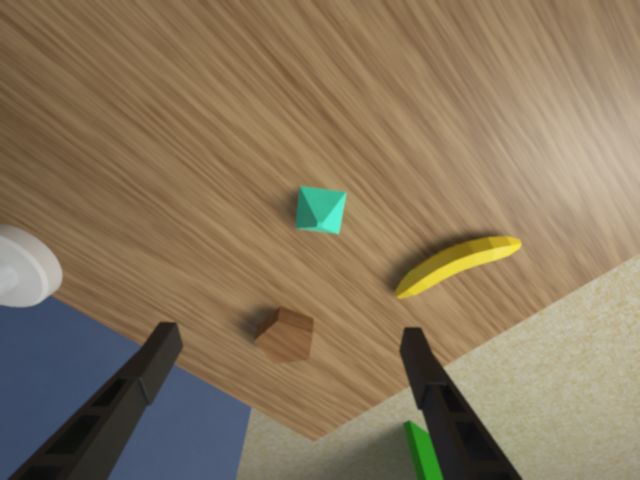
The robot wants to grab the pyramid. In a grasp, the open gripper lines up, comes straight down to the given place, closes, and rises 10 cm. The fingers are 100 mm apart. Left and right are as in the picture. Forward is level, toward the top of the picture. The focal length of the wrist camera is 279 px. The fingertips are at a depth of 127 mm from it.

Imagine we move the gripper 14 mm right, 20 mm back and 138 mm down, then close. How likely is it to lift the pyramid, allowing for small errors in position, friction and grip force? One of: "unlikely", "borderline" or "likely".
unlikely
